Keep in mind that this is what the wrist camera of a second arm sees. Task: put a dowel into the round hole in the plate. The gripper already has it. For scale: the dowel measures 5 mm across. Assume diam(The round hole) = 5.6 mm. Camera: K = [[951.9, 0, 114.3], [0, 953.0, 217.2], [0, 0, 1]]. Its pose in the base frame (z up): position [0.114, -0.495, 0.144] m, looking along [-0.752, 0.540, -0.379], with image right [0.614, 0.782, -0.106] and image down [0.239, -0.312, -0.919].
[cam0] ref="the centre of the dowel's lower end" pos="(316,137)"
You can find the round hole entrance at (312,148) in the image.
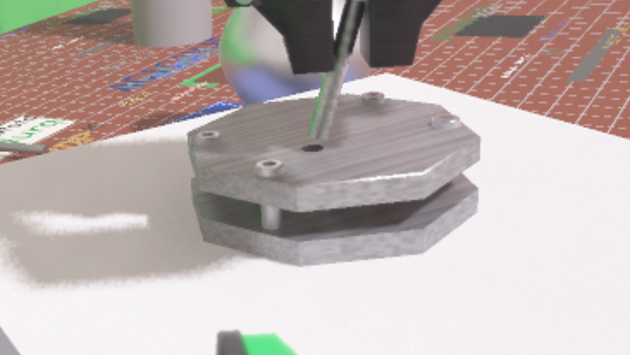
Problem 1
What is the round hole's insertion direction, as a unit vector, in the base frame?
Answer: [0.00, 0.00, -1.00]
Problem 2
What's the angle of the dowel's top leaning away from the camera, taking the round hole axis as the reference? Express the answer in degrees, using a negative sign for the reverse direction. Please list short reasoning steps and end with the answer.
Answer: If it were straight, the dowel would be seen about 72° from end-on
It's seen about 80° from end-on
Its top leans 80 - 72 = 8° away from the camera, so its bottom points toward the camera
=> 8
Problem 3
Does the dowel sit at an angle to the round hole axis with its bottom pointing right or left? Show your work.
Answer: Bottom at (316,137)
30 mm back along its center line: (351,17)
If it were straight, that would be at (313,16)
The difference has a component of 38.4 px right
At about 4.33 px/mm, that's 38.4 / 4.33 = 8.9 mm
Its top leans asin(8.9 / 30) = 17° that way, so its bottom points left
=> Left
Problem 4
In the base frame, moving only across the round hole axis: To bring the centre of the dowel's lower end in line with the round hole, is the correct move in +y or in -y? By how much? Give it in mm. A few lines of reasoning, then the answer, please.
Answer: Move right ≈ -1.1 mm, along [0.75, 0.66, 0.00]
Move away from the camera ≈ 2.2 mm, along [-0.66, 0.75, 0.00]
y: -1.1 × 0.66 + 2.2 × 0.75 = 0.9 mm
=> +y, 0.9 mm
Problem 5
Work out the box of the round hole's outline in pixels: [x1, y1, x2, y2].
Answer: [301, 144, 324, 152]
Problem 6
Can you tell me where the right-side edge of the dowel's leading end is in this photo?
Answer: (326,139)
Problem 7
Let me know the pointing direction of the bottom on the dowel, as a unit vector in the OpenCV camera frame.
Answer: [-0.21, 0.93, 0.30]
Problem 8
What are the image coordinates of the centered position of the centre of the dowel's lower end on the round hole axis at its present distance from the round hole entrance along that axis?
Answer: (312,134)
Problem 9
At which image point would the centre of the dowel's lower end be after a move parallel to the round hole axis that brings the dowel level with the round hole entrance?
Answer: (317,150)
